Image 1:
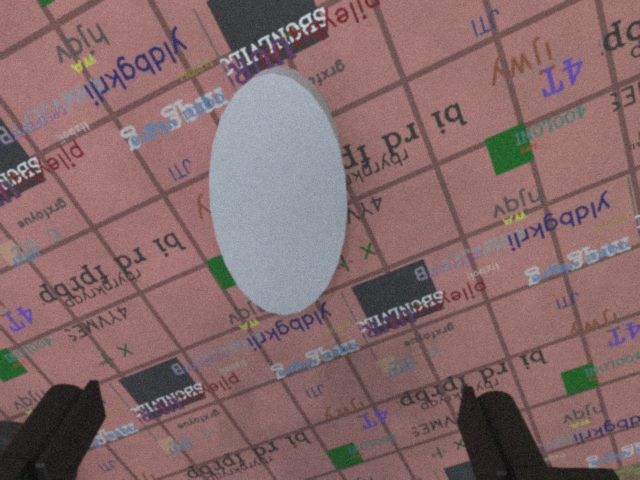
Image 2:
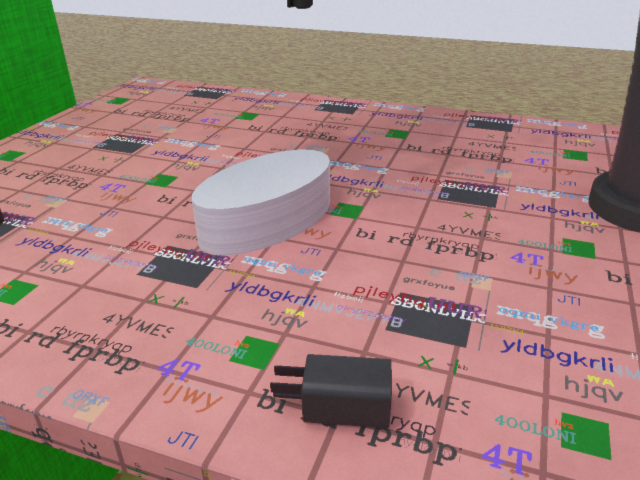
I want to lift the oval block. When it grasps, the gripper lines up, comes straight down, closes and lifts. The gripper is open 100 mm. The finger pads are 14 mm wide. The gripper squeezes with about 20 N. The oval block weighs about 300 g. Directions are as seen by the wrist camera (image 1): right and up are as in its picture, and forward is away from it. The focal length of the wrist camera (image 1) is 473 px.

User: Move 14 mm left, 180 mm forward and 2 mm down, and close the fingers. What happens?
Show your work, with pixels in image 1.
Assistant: Open fingertips: (206, 310) and (357, 312)
Their height above the table: 16 mm
Way in: clear.
Between the pads: nothing. They close 8 mm to the side of it.
Answer: The fingers miss it, and close on air.

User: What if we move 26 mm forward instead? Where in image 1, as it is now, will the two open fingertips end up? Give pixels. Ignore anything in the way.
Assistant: (138, 372) and (437, 377)

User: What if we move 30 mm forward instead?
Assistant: (143, 368) and (433, 373)
